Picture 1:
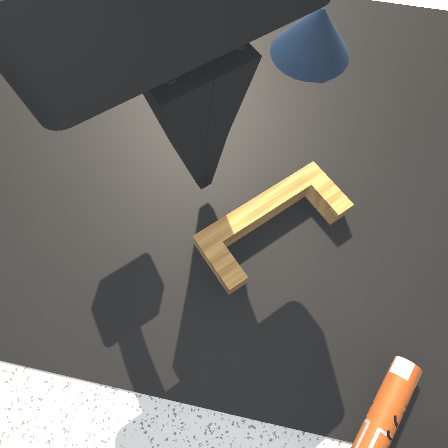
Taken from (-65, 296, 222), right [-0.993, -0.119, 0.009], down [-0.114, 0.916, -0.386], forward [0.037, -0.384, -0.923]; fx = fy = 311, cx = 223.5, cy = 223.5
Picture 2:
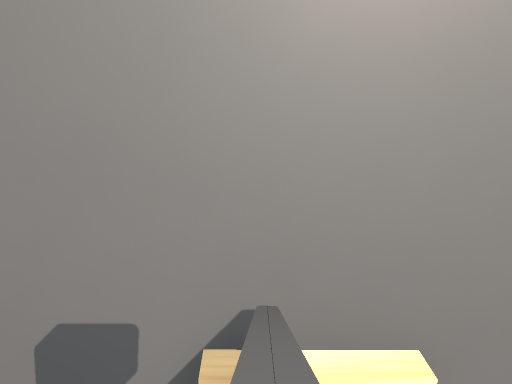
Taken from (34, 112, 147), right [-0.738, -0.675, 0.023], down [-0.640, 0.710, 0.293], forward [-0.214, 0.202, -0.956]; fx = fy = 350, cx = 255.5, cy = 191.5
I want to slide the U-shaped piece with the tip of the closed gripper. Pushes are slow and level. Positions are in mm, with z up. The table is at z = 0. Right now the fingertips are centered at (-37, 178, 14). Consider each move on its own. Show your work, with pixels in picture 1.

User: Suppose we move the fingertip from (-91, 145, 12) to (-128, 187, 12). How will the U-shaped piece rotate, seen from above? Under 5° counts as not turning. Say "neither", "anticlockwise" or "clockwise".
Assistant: Center of mass: (267, 217)
Path: (276, 157) to (321, 208)
Looking along the push, its line passes 37 mm left of the center of mass.
Pushing on the left turns it clockwise.
Answer: clockwise

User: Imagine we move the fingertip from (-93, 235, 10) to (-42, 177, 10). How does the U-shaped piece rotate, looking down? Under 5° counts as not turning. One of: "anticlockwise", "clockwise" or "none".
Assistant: Center of mass: (267, 217)
Path: (271, 266) to (210, 186)
Looking along the push, its line passes 20 mm left of the center of mass.
Pushing on the left turns it clockwise.
Answer: clockwise
